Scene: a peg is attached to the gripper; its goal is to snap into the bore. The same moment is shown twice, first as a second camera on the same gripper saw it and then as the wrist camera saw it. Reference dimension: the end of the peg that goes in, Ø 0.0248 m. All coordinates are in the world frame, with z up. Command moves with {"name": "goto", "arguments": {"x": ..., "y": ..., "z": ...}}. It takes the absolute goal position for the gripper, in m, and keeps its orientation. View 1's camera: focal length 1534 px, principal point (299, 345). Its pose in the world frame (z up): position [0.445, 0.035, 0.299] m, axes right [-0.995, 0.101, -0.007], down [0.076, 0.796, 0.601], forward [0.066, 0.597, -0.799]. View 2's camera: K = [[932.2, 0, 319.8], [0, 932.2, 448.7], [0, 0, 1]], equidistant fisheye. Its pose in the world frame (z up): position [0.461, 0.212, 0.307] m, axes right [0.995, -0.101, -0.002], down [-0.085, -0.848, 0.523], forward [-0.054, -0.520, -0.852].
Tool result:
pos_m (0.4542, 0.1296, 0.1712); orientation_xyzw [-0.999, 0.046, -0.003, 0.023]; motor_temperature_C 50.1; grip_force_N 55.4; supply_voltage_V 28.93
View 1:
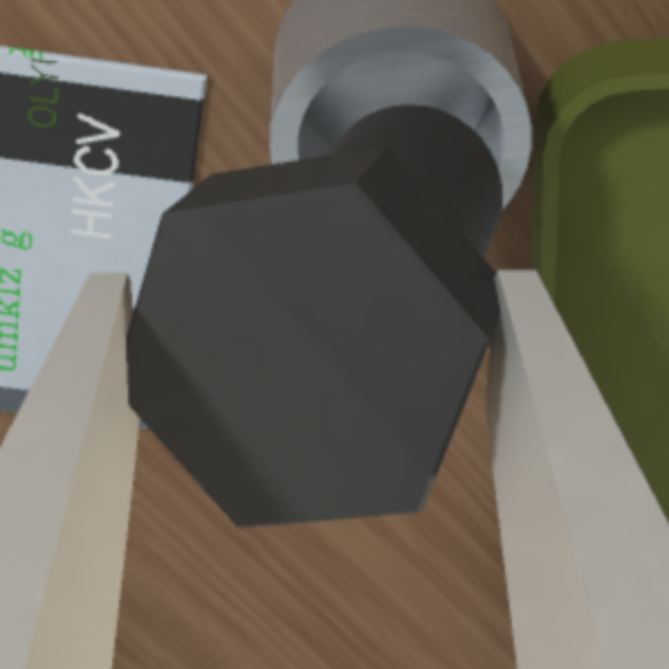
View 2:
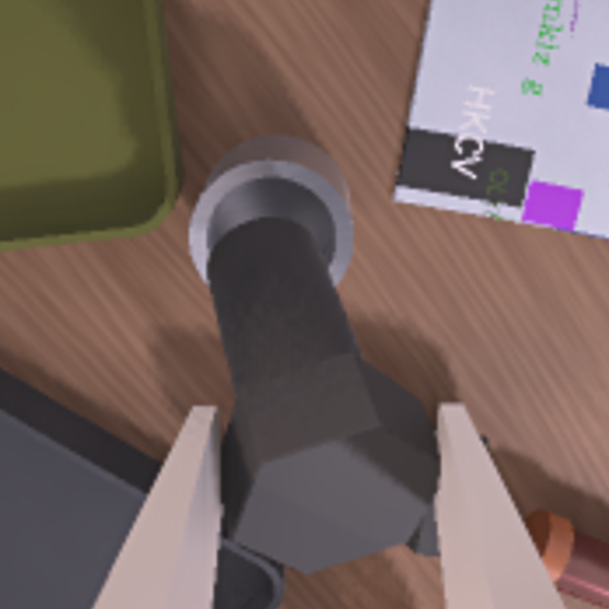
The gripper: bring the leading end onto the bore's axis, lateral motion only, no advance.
{"name": "goto", "arguments": {"x": 0.4555, "y": 0.1298, "z": 0.1712}}
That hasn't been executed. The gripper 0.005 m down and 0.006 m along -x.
{"name": "goto", "arguments": {"x": 0.4482, "y": 0.1296, "z": 0.1662}}
